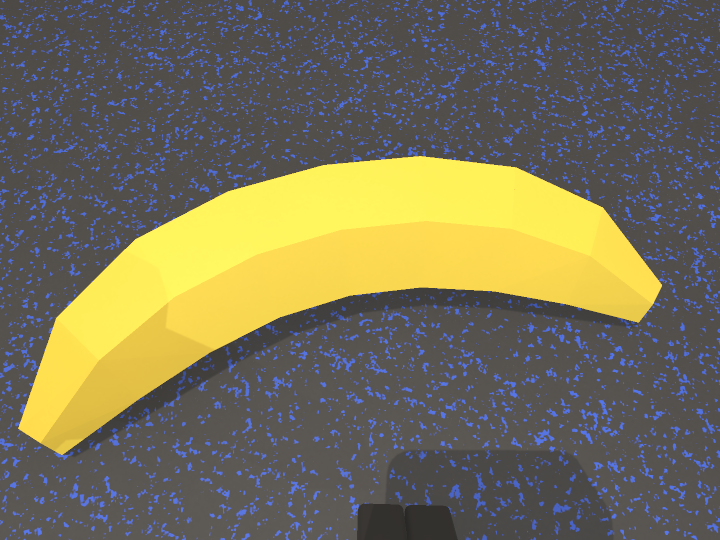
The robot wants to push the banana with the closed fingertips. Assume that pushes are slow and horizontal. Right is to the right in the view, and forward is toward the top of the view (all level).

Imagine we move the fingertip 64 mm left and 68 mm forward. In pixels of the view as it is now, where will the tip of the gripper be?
[104, 199]

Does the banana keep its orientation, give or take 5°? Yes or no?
No
